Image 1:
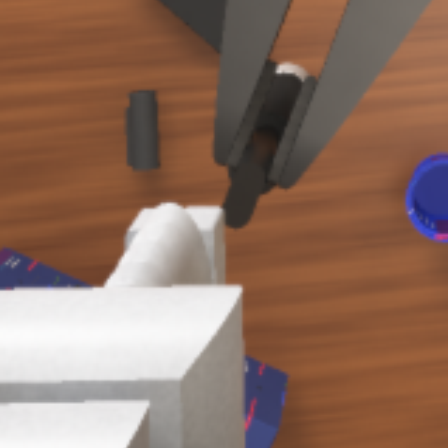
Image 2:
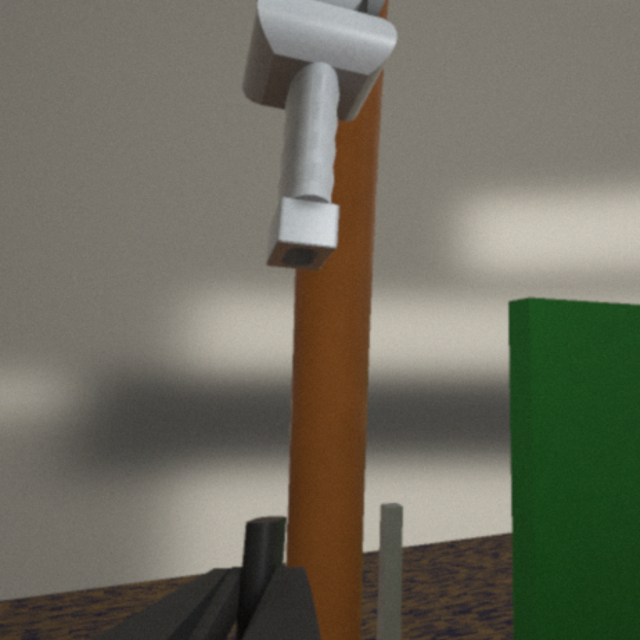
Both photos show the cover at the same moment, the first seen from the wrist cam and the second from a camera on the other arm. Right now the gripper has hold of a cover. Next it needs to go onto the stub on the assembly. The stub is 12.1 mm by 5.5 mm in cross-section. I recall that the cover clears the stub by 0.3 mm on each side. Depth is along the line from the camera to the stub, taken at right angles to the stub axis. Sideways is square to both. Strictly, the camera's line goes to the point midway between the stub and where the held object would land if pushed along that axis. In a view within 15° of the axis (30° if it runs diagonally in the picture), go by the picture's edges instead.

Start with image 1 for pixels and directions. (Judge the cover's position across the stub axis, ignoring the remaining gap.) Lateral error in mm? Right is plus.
-3.4 mm

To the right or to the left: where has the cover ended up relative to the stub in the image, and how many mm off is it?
To the left, 3.4 mm

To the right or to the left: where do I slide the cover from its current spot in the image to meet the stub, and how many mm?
To the right, 3.4 mm

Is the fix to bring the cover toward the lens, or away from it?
Away from the lens, 4.0 mm.

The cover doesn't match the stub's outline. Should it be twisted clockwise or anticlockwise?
clockwise
